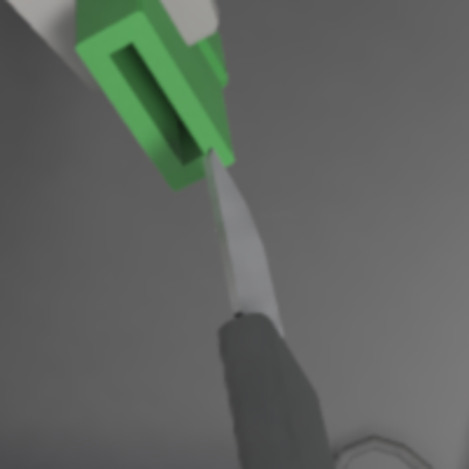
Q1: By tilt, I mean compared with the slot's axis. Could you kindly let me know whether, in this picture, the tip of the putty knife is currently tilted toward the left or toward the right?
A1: The tip is tilted toward the left.
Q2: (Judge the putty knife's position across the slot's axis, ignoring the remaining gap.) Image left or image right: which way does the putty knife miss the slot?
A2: Image right
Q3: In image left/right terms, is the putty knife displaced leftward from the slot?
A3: No
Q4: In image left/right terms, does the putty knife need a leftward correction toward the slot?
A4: Yes
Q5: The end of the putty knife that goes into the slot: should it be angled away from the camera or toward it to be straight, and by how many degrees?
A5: Away from the camera, 4°
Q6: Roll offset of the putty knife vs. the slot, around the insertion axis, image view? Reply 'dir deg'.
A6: cw 3
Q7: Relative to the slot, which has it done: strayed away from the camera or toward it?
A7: away
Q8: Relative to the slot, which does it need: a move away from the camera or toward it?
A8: toward
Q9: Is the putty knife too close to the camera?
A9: No.
